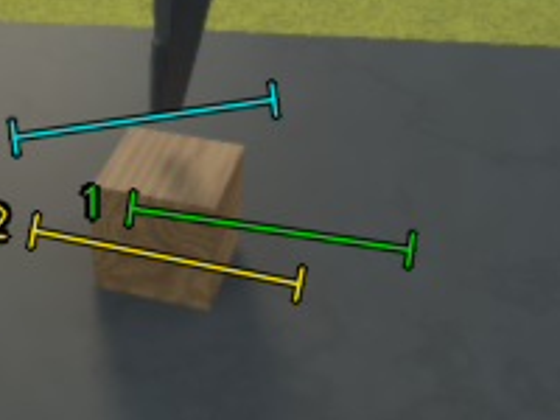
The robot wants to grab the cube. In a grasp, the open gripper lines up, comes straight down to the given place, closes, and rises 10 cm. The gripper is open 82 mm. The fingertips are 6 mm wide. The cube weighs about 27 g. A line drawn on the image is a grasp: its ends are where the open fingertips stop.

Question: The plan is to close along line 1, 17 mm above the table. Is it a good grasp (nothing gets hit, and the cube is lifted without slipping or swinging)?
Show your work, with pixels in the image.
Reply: Open fingertips: [131, 208] and [410, 249]
Way in: a finger hits the cube at [124, 161].
Answer: No.
